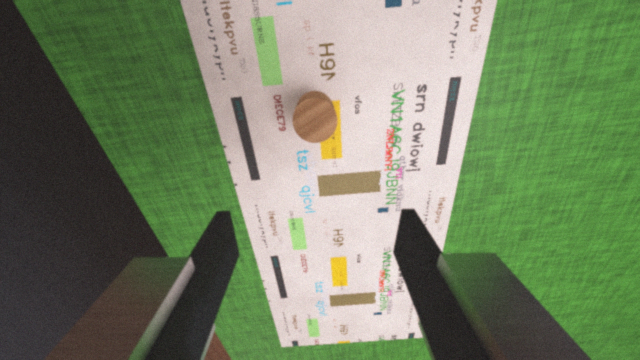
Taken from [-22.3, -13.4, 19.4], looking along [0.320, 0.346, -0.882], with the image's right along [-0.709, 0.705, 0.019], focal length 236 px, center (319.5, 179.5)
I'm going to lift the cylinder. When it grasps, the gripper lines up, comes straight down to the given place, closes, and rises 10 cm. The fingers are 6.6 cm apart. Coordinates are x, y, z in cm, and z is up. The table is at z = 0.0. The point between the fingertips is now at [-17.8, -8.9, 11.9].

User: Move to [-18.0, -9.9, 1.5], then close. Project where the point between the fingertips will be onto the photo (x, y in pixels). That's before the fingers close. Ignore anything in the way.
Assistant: [308, 134]

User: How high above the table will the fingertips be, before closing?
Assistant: 1.5 cm

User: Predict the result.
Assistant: It's held firmly, and lifts cleanly.

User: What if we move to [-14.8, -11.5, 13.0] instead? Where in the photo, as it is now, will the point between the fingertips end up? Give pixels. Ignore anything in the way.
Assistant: [208, 260]

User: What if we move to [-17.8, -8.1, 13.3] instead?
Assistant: [331, 269]

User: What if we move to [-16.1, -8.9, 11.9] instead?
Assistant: [289, 253]

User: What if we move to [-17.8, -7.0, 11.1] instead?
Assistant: [344, 242]

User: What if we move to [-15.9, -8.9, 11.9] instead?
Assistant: [286, 256]

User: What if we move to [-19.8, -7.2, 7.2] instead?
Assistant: [361, 175]

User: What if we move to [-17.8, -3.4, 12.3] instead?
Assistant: [398, 300]

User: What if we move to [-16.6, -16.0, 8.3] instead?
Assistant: [187, 107]
